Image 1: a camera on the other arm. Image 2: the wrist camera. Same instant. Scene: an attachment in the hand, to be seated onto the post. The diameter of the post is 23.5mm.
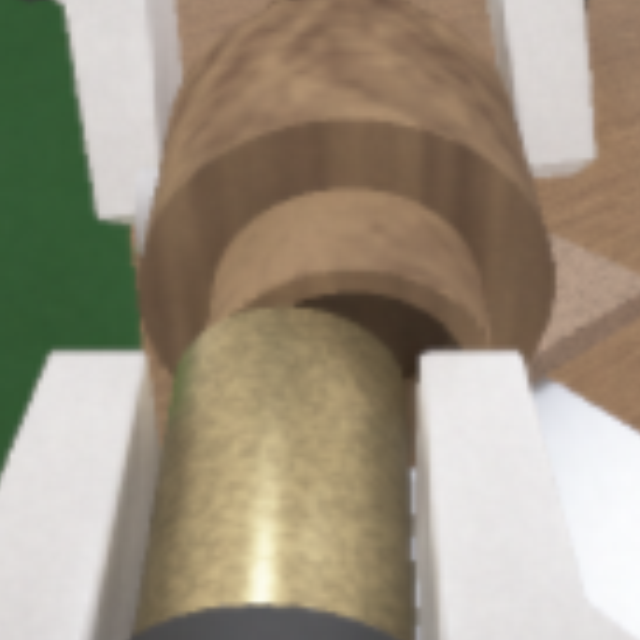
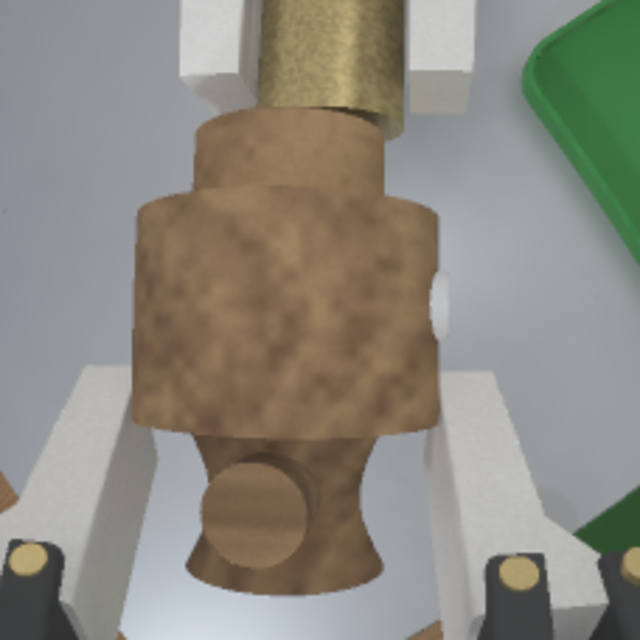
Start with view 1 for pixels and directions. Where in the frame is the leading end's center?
(350, 384)
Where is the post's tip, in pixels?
(289, 399)
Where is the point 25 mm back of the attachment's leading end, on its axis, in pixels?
(345, 239)
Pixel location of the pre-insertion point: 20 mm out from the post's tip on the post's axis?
(296, 281)
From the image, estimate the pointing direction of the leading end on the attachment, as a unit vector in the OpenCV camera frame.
[0.02, 0.59, -0.81]
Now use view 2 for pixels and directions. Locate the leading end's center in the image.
(289, 137)
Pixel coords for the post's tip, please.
(329, 128)
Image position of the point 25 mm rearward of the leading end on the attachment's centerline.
(286, 295)
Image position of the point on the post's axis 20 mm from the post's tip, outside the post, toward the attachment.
(325, 254)
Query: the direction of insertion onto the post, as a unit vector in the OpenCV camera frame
[0.03, -1.00, 0.04]
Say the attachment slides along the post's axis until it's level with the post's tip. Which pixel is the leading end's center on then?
(290, 127)
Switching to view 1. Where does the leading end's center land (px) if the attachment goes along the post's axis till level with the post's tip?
(350, 394)
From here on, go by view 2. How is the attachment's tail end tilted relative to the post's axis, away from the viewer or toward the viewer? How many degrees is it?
2 degrees toward
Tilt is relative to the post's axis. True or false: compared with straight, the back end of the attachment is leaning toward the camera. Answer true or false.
true
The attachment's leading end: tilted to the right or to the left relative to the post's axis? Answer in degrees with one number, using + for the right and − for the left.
-1
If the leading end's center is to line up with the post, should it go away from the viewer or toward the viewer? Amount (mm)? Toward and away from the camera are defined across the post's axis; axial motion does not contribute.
0.3 mm toward
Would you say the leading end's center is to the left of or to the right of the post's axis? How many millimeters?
6.2 mm left
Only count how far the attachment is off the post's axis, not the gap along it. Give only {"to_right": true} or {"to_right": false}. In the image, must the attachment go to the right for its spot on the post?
{"to_right": true}
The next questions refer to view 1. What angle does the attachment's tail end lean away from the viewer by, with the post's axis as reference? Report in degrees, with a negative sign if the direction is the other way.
-2
